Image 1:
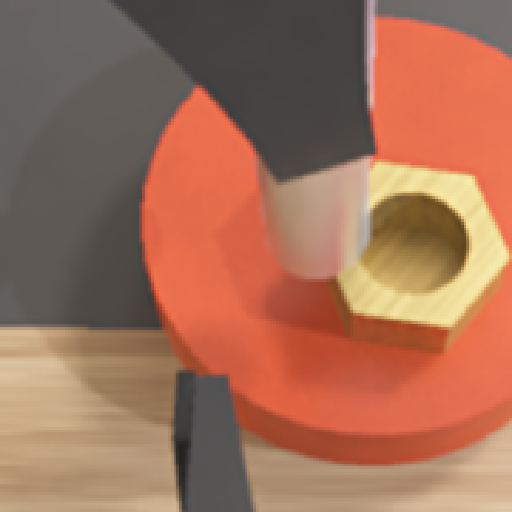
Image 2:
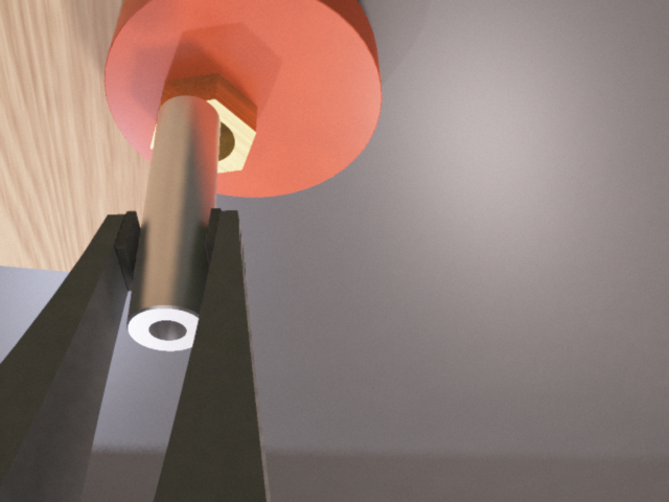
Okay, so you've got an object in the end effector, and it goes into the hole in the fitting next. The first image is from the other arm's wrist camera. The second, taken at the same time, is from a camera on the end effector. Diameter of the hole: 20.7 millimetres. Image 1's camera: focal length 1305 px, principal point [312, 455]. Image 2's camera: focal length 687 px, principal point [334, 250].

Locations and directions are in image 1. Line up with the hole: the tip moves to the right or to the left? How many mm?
Right, 17.1 mm
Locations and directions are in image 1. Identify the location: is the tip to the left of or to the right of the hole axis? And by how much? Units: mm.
Left, 17.1 mm
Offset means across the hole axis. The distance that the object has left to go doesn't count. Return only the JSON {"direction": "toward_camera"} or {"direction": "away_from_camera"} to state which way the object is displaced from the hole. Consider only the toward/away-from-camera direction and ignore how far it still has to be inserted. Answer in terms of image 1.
{"direction": "toward_camera"}
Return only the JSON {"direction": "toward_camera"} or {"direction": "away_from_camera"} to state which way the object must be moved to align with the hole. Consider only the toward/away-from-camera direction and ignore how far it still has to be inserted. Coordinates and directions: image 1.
{"direction": "away_from_camera"}
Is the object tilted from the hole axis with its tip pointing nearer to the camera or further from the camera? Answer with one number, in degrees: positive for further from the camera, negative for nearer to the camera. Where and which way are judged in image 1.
-2
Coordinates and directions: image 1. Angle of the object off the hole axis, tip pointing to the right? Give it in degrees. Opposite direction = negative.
2
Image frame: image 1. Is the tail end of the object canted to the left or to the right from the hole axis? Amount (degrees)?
Left, 2 degrees
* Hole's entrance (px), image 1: [413, 242]
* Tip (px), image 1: [316, 232]
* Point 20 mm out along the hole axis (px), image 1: [423, 187]
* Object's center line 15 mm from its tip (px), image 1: [313, 185]
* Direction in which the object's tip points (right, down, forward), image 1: [0.03, 0.34, 0.94]
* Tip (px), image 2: [189, 120]
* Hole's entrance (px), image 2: [202, 140]
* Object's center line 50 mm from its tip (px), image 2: [175, 253]
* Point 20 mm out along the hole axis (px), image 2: [197, 185]
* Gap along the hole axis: 11.3 mm
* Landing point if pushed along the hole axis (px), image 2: [193, 95]
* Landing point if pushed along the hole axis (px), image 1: [315, 261]
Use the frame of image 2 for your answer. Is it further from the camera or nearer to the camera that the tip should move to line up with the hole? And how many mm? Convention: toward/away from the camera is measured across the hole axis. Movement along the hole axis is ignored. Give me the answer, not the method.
Further, 17.4 mm
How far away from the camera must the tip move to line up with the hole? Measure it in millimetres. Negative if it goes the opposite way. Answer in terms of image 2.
17.4
